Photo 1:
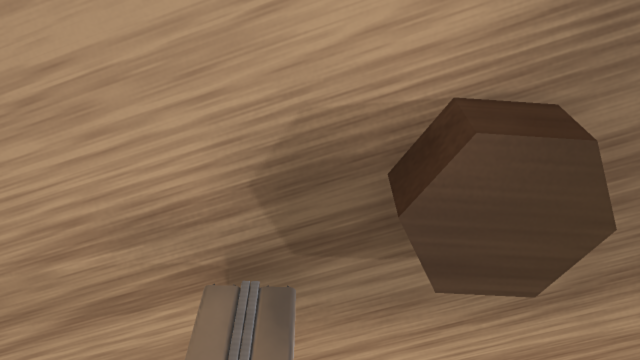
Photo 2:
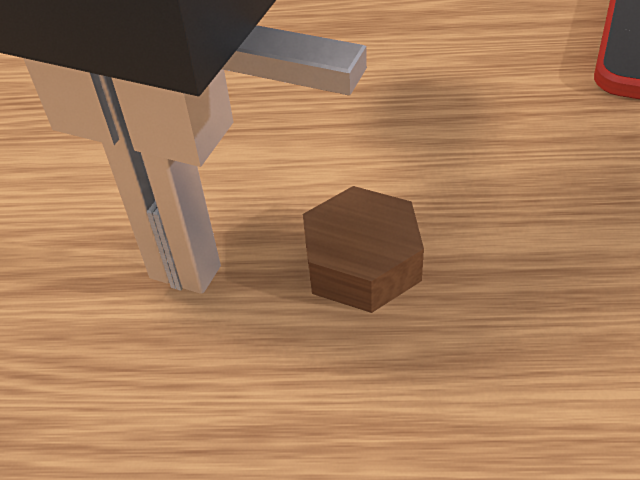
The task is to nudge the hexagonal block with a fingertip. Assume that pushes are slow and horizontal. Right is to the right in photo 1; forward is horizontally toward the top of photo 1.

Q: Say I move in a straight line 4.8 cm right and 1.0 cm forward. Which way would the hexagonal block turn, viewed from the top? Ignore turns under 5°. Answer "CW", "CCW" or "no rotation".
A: CCW

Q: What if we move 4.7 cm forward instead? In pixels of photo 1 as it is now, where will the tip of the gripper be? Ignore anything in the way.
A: [230, 79]

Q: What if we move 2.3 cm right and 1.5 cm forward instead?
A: [369, 243]
